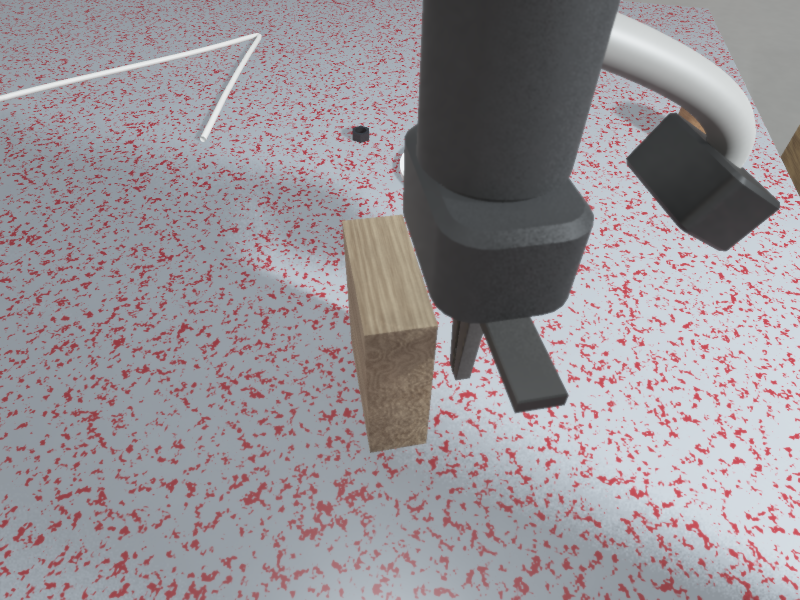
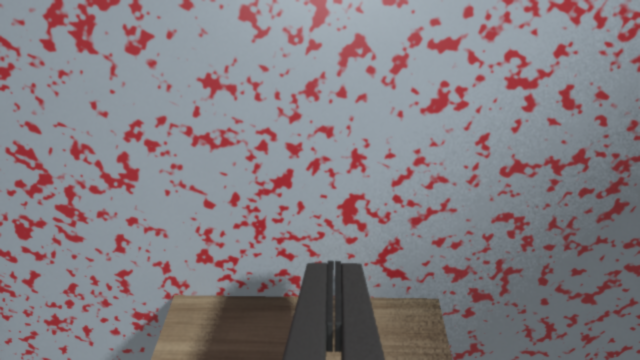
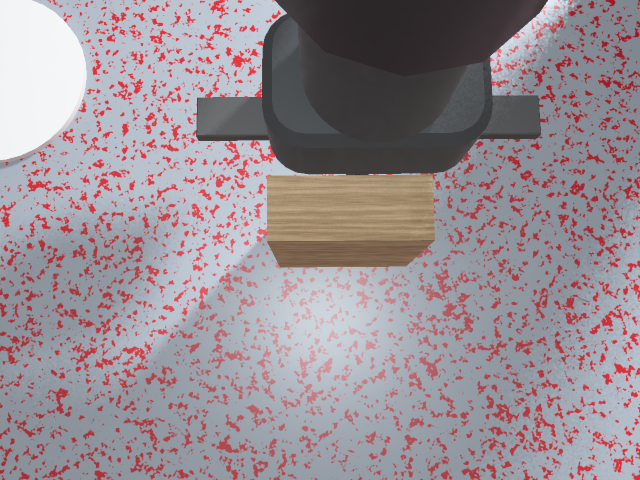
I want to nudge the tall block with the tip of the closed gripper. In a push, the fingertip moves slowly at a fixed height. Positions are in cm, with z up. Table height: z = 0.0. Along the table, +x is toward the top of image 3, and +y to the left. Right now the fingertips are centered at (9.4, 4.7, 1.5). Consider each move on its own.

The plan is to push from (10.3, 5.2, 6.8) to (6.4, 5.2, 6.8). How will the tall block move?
It starts to tip over.

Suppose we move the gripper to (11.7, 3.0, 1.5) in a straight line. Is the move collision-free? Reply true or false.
true

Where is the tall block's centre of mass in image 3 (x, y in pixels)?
(346, 227)

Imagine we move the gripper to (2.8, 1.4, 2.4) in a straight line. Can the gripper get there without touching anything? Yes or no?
No

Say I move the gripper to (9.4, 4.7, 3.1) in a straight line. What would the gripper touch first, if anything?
Nothing

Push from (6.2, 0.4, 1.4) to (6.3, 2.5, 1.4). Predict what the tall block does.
It slides along with almost no turn.

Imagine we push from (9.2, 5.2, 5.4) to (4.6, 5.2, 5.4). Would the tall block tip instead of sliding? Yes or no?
Yes

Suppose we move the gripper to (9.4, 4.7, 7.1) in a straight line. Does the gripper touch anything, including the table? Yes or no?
No

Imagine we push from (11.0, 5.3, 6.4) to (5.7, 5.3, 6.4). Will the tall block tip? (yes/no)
yes
